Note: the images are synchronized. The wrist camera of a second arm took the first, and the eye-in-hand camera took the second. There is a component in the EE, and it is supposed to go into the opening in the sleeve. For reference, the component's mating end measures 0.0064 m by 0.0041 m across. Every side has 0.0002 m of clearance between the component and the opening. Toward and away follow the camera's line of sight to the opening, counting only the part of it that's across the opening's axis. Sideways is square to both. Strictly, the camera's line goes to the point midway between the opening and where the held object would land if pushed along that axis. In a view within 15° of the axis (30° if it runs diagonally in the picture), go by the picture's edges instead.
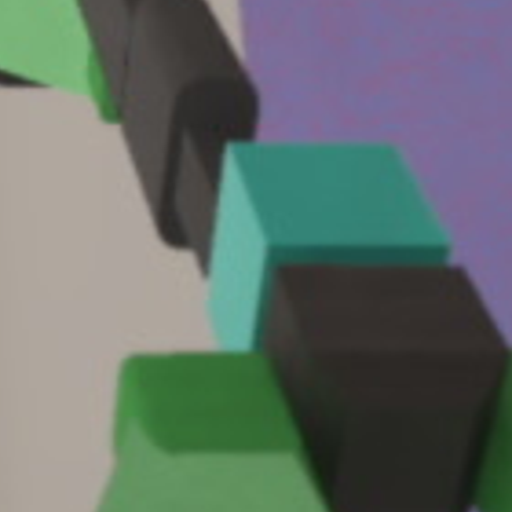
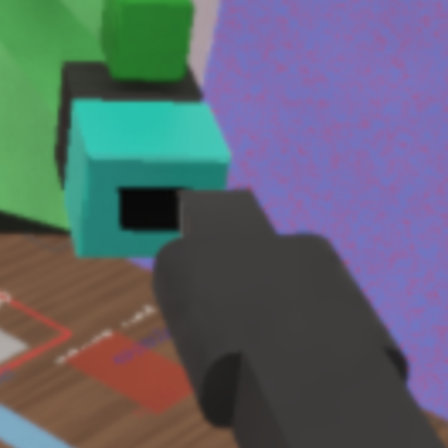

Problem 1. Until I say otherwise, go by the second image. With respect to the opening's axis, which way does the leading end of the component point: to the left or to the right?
Left
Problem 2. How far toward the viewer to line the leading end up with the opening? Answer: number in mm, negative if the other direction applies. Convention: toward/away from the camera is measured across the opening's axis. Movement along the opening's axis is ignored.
-0.2
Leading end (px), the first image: [240, 242]
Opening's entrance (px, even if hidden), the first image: [294, 225]
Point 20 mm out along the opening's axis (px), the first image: [235, 83]
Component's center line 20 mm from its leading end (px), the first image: [184, 114]
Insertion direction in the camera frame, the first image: [-0.02, 0.51, -0.86]
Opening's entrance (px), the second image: [153, 209]
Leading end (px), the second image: [210, 210]
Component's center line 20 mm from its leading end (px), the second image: [272, 327]
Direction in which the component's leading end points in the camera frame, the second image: [-0.06, -0.53, 0.85]
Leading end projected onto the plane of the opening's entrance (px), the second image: [202, 188]
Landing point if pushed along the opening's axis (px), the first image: [253, 277]
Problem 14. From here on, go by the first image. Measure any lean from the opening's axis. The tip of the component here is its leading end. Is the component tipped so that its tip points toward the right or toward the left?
Its tip points toward the right.
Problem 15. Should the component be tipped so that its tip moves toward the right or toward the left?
Its tip should move toward the left.
